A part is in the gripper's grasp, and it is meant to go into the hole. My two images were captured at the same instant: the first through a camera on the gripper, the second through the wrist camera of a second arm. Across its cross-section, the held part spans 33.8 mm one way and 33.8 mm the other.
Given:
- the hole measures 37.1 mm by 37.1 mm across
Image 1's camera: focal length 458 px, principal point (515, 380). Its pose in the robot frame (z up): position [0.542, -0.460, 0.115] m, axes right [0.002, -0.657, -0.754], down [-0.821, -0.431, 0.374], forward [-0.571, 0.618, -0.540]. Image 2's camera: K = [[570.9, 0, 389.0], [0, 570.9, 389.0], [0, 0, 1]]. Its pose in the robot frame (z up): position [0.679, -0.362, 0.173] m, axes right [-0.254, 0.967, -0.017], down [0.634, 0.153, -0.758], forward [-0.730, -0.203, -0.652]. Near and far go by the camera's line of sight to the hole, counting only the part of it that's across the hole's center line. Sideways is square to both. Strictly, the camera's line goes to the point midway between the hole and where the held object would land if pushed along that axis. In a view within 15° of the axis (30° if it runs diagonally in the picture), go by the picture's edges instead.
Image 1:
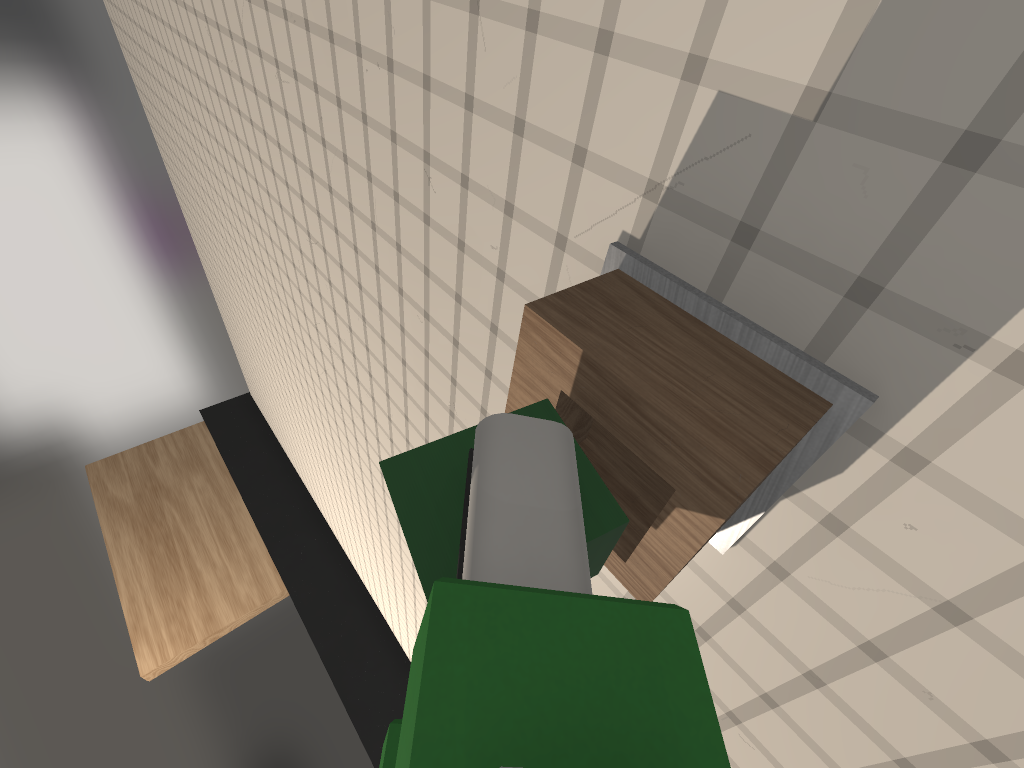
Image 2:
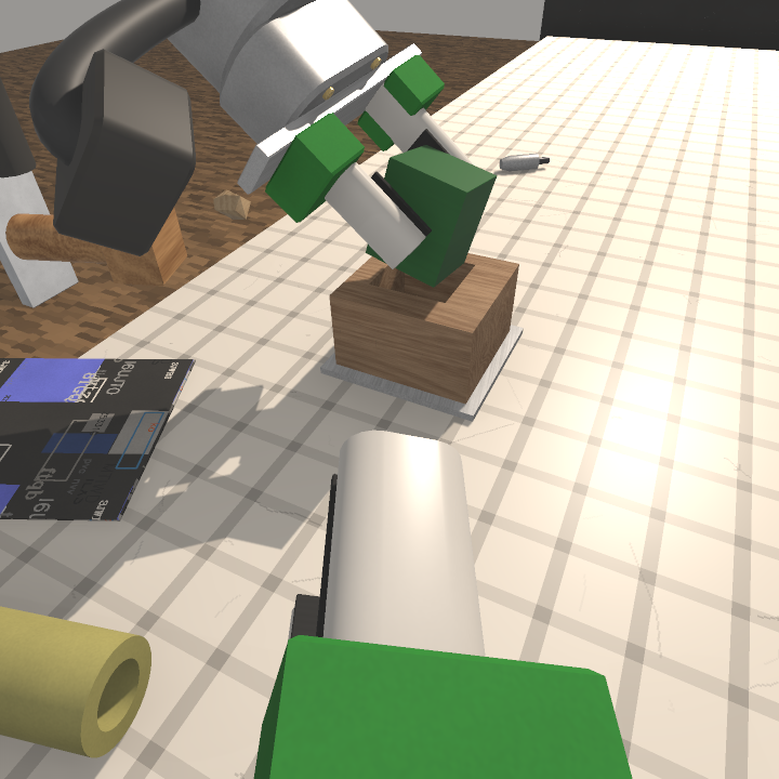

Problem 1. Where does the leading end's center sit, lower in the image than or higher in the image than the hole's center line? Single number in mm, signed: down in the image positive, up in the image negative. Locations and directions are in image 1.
-1.0
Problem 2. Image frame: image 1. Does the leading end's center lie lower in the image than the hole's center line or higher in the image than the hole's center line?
higher
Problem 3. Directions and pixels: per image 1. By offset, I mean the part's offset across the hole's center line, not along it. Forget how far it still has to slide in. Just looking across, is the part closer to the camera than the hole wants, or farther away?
closer
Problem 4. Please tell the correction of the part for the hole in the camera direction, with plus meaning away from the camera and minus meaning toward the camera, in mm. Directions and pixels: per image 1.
+6.1 mm
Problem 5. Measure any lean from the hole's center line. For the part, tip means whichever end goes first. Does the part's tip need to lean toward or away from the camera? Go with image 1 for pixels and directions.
It needs to lean away from the camera.
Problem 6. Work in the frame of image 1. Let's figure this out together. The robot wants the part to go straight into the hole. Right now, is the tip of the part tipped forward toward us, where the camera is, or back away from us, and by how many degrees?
Forward toward us, 12 degrees.
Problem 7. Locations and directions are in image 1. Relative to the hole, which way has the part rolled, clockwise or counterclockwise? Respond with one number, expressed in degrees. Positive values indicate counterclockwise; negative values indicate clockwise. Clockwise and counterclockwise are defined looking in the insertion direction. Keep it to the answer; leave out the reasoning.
-2
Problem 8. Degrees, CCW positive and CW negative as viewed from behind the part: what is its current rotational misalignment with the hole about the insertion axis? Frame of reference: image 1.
-2°
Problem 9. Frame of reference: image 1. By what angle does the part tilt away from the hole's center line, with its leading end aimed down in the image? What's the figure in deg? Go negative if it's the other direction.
11
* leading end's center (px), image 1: (574, 488)
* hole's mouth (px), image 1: (594, 479)
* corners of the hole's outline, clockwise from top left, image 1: (561, 389), (676, 490), (625, 563), (536, 471)
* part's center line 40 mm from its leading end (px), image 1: (418, 559)
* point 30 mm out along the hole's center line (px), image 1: (509, 541)
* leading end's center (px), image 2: (416, 258)
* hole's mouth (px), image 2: (423, 274)
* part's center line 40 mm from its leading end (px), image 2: (444, 169)
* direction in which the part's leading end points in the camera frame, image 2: [-0.25, 0.74, 0.62]
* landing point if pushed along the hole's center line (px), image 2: (416, 280)
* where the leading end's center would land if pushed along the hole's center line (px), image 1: (602, 467)
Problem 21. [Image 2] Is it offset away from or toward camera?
Toward
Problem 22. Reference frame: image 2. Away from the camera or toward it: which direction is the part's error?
Toward the camera.
